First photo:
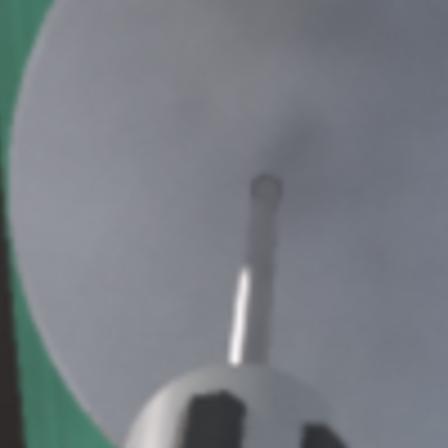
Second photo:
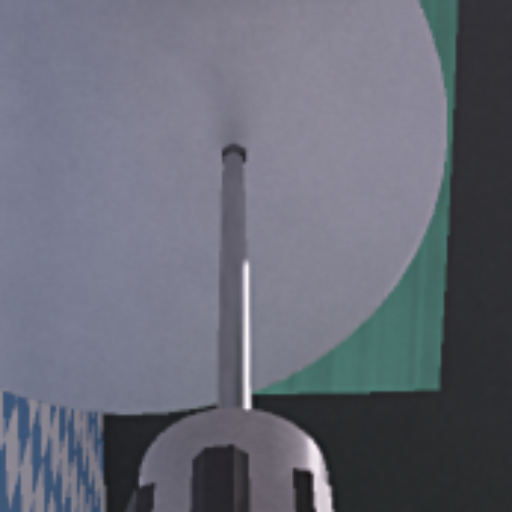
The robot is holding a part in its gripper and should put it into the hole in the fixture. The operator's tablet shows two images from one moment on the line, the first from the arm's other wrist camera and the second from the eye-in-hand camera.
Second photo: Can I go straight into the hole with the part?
Yes. It's lined up and straight, so push it straight in.
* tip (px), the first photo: (266, 190)
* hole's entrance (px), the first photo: (265, 190)
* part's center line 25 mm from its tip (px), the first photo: (259, 261)
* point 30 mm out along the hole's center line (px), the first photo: (257, 276)
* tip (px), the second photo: (233, 161)
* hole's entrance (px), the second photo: (233, 155)
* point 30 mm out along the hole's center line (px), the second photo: (233, 257)
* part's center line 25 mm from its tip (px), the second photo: (233, 244)
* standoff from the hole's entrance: 1.3 mm
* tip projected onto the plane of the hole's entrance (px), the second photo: (233, 157)
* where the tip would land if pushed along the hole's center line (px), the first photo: (266, 187)
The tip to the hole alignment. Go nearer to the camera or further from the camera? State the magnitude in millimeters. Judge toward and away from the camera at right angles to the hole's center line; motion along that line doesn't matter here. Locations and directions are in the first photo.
0.3 mm further
